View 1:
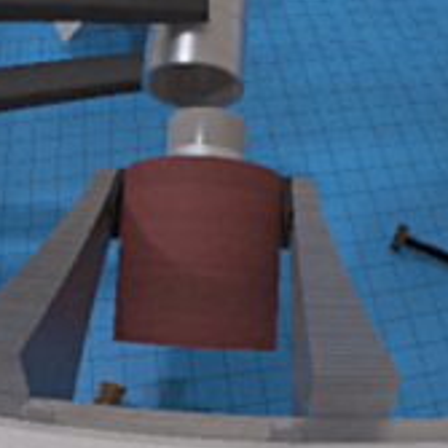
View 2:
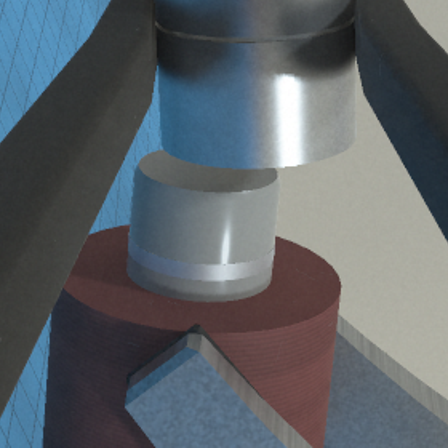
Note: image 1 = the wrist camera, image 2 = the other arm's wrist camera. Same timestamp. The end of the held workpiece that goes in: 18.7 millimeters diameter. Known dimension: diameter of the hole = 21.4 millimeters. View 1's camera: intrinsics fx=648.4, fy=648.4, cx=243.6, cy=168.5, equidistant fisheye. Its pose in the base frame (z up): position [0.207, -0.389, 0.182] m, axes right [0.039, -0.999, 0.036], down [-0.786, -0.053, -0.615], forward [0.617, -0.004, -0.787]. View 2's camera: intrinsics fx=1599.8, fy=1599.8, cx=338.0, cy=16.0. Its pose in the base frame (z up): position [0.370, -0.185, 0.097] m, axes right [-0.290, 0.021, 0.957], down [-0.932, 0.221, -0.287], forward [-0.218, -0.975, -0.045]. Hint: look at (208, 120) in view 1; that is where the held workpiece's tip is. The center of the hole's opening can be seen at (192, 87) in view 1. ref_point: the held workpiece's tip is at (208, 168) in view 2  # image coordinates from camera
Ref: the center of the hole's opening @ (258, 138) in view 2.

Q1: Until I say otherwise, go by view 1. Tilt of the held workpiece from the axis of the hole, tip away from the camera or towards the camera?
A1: towards
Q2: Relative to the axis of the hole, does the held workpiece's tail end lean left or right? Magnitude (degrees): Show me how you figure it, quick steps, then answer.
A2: Tip at (208, 120)
50 mm back along its center line: (195, 331)
If it were straight, that would be at (193, 329)
The difference has a component of 2.6 px right
At about 4.54 px/mm, that's 2.6 / 4.54 = 0.6 mm
Its tail end leans asin(0.6 / 50) = 1° that way, so its tip points left
Answer: right, 1°
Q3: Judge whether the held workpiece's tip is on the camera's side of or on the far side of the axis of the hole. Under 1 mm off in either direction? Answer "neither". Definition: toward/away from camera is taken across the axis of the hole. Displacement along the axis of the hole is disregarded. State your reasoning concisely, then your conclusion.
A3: View 1: tip at (208, 120), hole at (192, 87)
View 2: tip at (208, 168), hole at (258, 138)
Let g be the gap along the axis, d the offset away from view 1's camera, and s the offset to the right in view 1
s ≈ 4.4 mm
In view 1 it looks 7.5 mm out along the axis: 0.87 g + 0.49 d - 0.01 s = 7.5
In view 2 it looks -6.5 mm across the axis (right is positive): -1.0 d - 0.04 s = -6.5
Solving: g = 5.1 mm, d = 6.3 mm
Answer: far side
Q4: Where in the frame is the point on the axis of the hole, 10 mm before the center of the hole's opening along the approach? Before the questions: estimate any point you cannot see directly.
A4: (189, 125)
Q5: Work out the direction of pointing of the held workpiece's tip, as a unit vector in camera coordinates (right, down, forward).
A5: [0.05, -0.96, 0.26]
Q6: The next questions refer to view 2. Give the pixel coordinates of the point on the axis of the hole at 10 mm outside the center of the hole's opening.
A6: (261, 214)
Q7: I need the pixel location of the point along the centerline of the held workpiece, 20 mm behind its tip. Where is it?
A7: (195, 314)
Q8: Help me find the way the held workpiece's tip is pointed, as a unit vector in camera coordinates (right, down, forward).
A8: [0.10, -0.97, -0.22]
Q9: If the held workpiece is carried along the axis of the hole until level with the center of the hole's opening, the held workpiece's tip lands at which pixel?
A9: (207, 130)
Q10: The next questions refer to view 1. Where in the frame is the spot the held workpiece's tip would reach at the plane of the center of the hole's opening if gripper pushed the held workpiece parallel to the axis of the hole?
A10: (209, 101)
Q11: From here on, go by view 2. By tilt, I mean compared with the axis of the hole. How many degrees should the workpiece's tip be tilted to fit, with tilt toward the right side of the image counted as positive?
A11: -7°
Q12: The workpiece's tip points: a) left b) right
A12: b
